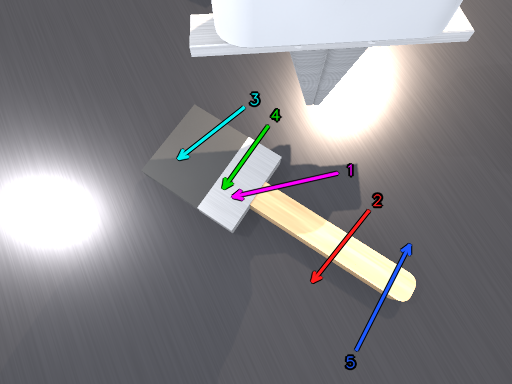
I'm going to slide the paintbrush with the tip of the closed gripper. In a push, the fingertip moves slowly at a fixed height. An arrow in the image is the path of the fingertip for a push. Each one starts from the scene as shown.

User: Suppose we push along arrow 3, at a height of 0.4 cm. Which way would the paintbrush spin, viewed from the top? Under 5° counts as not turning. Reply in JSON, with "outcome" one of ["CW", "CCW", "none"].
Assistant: {"outcome": "CCW"}

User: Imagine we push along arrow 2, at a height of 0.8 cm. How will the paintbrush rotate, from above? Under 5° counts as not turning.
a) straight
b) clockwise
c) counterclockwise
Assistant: b

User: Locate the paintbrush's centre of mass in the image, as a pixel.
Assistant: (253, 192)
